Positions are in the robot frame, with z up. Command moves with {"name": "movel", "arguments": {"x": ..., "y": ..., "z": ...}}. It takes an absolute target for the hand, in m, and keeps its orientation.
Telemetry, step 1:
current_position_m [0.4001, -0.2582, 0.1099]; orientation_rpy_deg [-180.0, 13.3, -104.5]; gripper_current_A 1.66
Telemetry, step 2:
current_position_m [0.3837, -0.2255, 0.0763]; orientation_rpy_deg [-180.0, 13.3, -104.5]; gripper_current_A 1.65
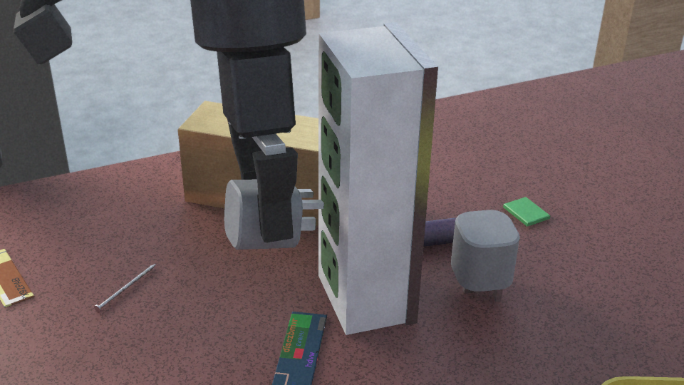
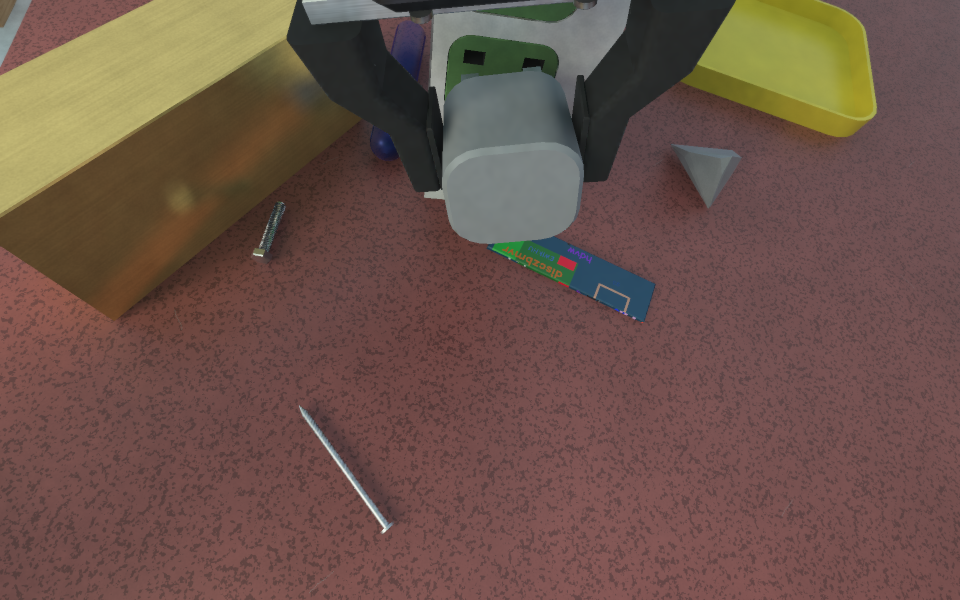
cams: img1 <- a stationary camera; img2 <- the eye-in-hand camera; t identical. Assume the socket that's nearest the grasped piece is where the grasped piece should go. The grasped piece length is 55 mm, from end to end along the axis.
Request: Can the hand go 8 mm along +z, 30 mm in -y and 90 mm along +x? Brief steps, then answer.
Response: Now at [0.3837, -0.2255, 0.0763]
Move by [0.0900, -0.0300, 0.0080]
x: 0.3837 + 0.0900 = 0.4737
y: -0.2255 - 0.0300 = -0.2555
z: 0.0763 + 0.0080 = 0.0843
Answer: {"name": "movel", "arguments": {"x": 0.4737, "y": -0.2555, "z": 0.0843}}
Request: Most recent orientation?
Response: [-180.0, 13.3, -104.5]
